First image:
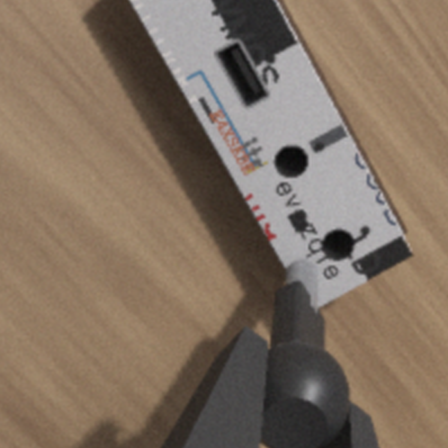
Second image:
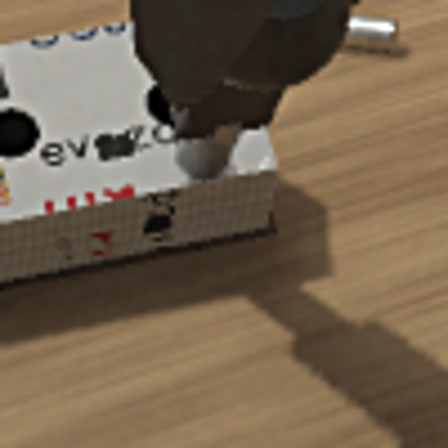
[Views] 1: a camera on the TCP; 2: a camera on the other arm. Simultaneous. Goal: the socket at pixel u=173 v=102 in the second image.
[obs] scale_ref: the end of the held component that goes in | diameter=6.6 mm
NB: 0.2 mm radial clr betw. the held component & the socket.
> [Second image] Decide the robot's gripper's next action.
Swing the held component's tail end 6° left and 6° farther from the camera, pivoting on its leading end. Move the held component 4 mm left and 8 mm farther from the camera. Then guide it straight in.
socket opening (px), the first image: (338, 244)
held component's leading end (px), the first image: (302, 273)
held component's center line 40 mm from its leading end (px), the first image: (295, 393)
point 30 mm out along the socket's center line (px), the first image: (356, 306)
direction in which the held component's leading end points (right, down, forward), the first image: [-0.03, -0.31, 0.95]
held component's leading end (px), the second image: (201, 155)
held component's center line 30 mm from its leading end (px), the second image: (246, 49)
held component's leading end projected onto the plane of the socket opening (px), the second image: (200, 162)
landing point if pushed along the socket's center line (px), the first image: (301, 269)
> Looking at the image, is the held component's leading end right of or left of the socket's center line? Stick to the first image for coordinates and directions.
left
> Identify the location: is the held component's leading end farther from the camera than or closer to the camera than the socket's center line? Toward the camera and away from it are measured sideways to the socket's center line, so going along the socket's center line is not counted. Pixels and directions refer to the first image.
farther
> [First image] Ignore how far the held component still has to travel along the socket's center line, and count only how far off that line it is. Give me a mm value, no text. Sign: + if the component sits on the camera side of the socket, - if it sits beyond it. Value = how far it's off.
-3
